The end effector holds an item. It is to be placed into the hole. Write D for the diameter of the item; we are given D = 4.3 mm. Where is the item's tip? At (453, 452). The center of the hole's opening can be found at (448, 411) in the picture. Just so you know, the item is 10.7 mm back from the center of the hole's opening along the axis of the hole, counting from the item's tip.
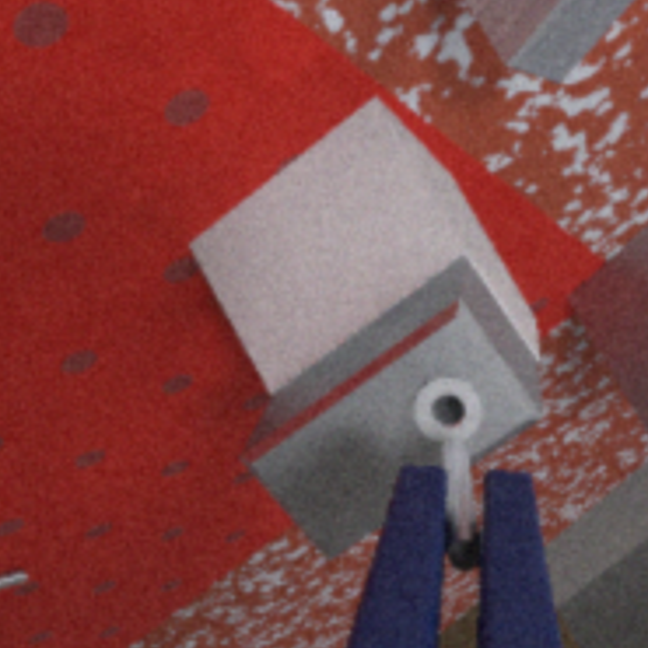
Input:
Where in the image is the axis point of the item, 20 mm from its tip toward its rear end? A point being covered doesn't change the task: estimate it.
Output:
(457, 488)

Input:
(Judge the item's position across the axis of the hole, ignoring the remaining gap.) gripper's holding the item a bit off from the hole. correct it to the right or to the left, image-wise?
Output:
to the left

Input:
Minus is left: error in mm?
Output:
1.6 mm

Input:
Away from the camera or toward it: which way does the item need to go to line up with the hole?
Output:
toward

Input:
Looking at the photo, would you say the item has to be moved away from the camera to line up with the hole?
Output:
No

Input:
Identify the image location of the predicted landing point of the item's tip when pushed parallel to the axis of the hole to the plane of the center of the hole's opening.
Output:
(455, 430)

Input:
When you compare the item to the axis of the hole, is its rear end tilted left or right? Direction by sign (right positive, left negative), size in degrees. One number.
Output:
+3

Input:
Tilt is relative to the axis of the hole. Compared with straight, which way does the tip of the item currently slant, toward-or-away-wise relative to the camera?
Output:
Away from the camera

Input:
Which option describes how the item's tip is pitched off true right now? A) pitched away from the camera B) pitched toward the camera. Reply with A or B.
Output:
A

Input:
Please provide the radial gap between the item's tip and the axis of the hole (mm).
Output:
3.6 mm
